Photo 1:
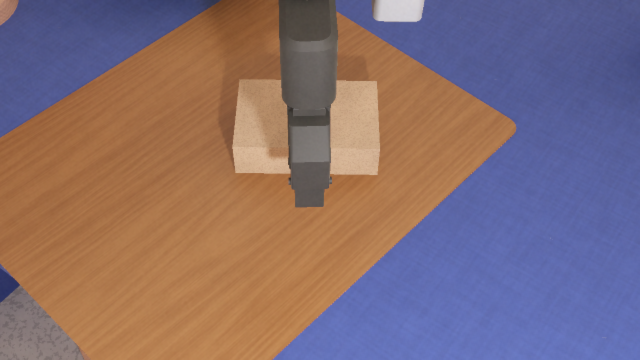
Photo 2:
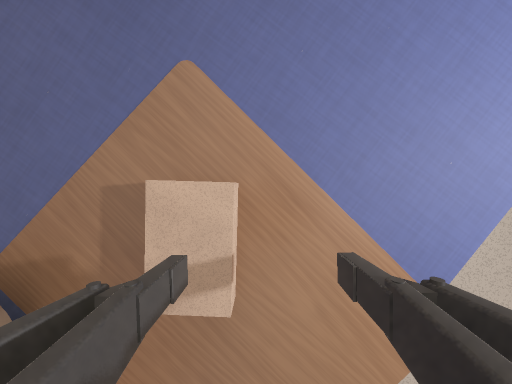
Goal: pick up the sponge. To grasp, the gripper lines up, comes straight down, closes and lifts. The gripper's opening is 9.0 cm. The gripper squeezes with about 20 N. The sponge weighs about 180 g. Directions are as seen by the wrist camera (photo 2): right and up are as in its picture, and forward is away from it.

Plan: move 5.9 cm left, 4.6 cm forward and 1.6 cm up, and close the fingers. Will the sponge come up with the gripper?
Yes.

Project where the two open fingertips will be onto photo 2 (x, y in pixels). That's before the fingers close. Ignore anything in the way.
(138, 229) and (243, 227)

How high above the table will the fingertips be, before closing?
1.8 cm
